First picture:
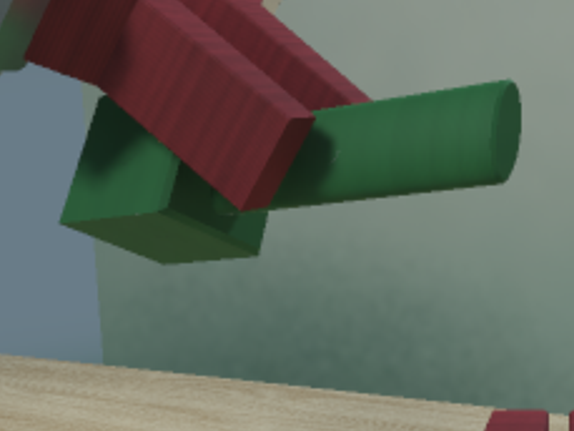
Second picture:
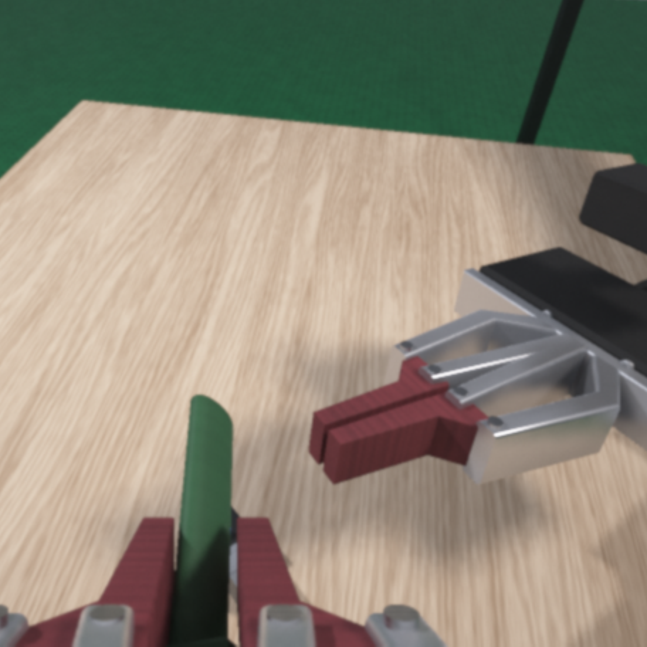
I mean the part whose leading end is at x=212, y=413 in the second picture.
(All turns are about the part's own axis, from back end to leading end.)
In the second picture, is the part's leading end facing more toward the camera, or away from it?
Away
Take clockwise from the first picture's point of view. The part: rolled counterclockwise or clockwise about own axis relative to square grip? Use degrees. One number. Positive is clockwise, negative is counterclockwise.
+27
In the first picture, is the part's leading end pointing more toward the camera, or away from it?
Toward
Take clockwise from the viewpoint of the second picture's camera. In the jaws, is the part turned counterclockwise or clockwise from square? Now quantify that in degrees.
Counterclockwise, 27 degrees
